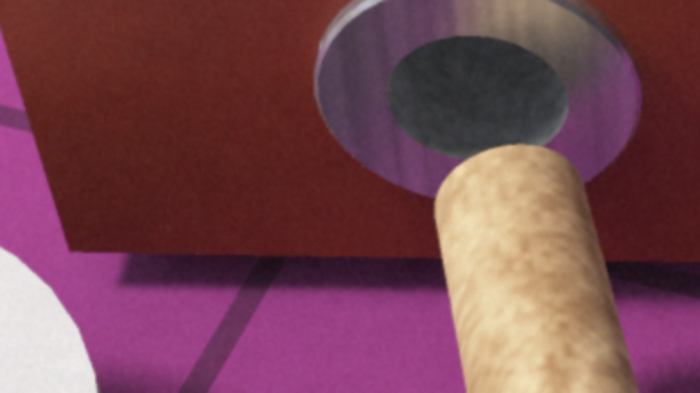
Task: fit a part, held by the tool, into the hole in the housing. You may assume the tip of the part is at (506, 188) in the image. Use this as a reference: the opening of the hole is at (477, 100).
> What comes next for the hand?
Tilt the part's back end 13 deg to the left and 7 deg away from the viewer, pivoting on its tip. Shift the part 3.1 mm to the left and 2.7 mm toward the viewer. Then guide it straight in.
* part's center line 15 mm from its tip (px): (538, 330)
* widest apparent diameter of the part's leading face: 111 px
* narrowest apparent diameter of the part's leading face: 79 px
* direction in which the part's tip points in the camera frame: [-0.23, -0.57, 0.79]
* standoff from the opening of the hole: 6.4 mm
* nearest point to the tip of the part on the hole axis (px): (469, 160)
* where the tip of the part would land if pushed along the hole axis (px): (513, 127)
